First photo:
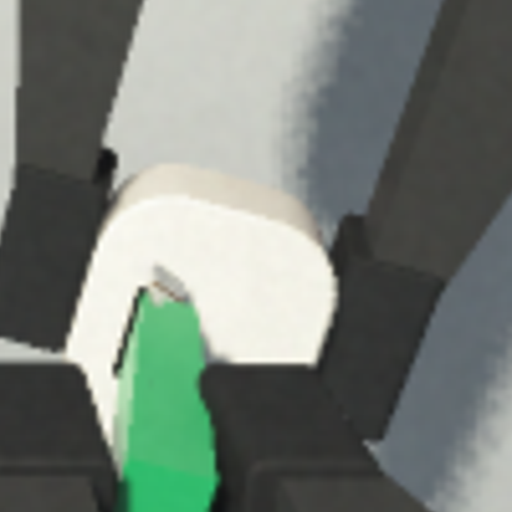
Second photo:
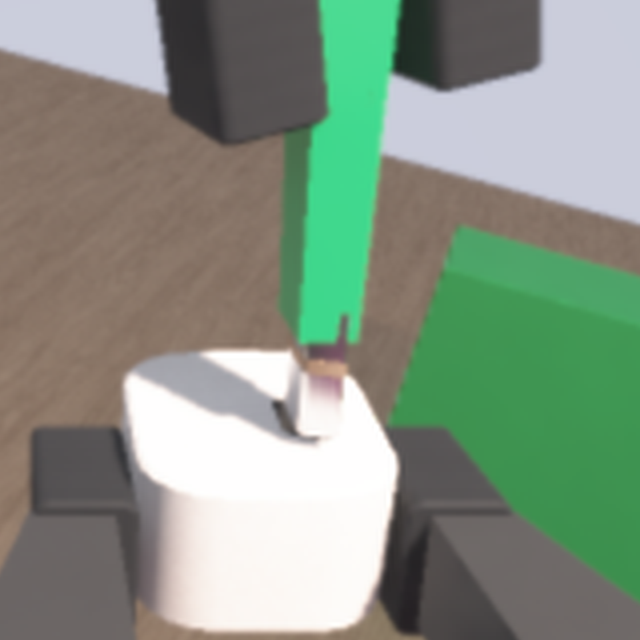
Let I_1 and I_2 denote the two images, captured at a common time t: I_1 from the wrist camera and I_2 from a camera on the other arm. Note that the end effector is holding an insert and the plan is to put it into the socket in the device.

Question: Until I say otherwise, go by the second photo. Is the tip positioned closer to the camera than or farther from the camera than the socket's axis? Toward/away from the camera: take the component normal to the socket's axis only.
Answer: Closer
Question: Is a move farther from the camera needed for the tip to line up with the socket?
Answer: Yes
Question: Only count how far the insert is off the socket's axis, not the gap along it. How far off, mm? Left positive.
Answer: -0.9 mm
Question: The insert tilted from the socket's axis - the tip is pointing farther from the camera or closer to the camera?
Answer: Closer
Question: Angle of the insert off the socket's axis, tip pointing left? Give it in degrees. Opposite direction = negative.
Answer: -2
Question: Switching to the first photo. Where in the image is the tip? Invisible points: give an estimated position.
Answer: (159, 306)
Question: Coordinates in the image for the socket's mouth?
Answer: (146, 337)
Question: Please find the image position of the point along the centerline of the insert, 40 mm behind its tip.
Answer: (153, 472)
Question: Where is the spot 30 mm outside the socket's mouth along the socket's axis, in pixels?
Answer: (139, 442)
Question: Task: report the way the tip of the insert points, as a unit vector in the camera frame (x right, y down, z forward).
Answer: [0.17, -0.36, 0.92]
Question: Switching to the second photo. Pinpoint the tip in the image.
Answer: (309, 420)
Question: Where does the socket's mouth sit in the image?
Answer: (300, 416)
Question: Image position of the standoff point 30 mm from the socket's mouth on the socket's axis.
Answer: (330, 138)
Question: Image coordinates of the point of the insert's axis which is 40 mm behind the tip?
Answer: (340, 18)
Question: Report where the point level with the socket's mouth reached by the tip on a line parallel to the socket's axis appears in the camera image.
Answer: (307, 435)
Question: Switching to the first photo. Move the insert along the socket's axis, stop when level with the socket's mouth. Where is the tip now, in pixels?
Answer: (159, 301)
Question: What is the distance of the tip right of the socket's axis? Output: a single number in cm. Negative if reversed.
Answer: 0.11
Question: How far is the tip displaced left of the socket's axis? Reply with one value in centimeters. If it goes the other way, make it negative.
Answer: -0.11
